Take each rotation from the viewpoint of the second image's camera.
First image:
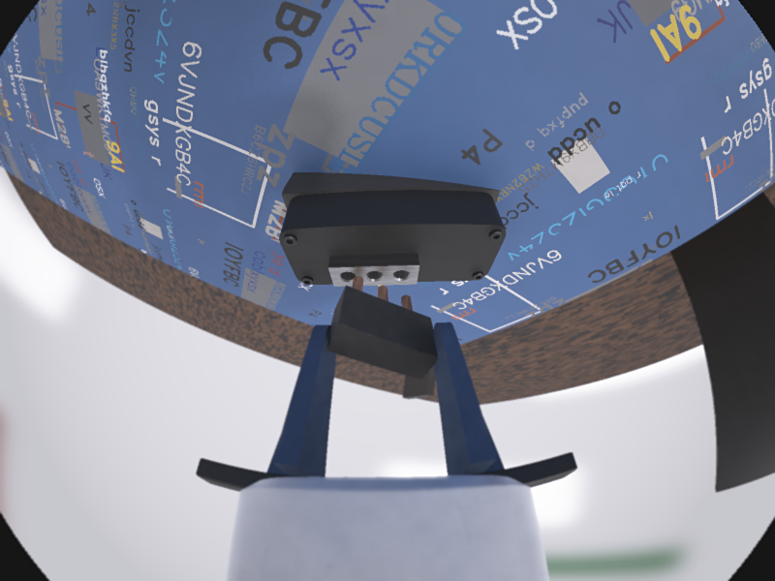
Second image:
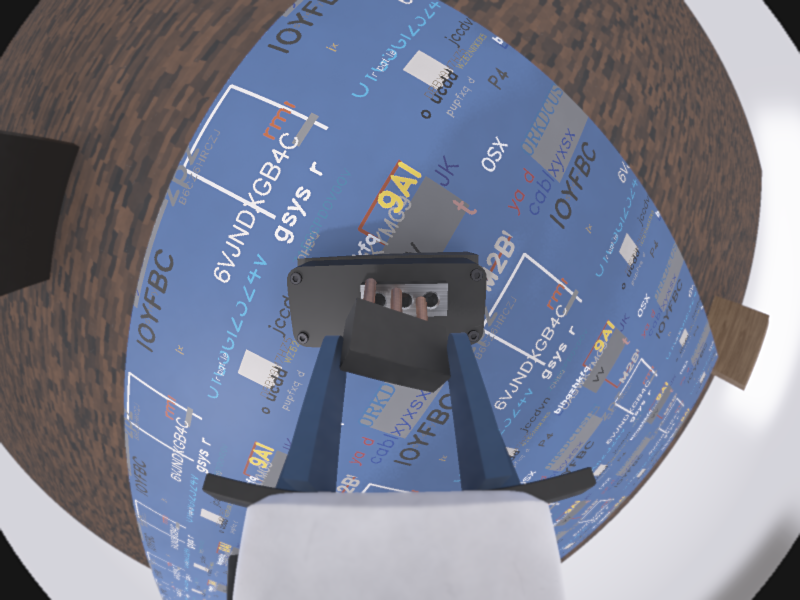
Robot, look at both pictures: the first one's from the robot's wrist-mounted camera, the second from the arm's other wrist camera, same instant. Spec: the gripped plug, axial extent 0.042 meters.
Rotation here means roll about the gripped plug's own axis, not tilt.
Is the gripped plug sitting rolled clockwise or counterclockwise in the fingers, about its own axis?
Clockwise

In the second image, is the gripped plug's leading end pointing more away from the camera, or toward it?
Away

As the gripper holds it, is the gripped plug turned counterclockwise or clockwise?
Clockwise
